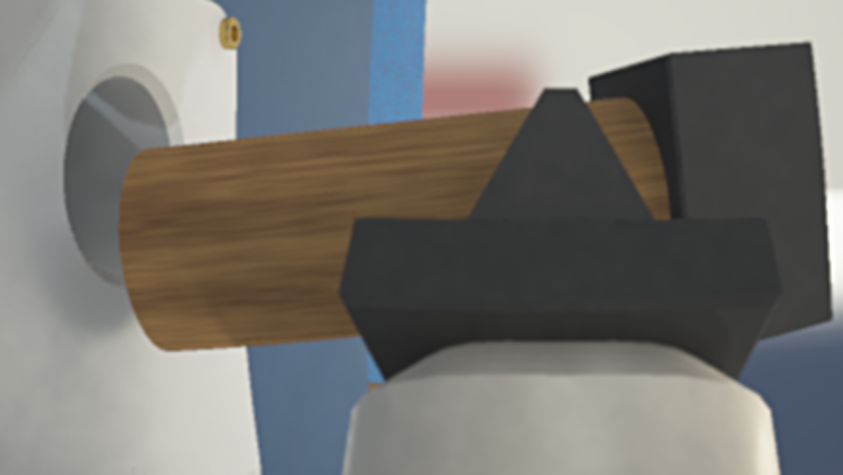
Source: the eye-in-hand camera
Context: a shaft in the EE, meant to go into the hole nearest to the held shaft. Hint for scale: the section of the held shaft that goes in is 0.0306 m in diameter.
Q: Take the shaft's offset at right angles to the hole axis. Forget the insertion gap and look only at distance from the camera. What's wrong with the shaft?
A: Too close to the camera.
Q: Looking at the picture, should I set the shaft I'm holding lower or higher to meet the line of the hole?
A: higher
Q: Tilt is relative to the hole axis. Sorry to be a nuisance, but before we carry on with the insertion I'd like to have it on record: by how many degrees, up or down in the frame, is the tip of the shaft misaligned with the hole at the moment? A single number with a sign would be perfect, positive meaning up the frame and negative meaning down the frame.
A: -8°
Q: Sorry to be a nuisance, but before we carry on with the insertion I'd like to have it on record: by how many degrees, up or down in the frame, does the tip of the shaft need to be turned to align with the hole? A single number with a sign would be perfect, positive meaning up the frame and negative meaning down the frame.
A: +8°
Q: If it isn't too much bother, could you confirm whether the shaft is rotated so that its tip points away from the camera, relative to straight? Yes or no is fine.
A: No
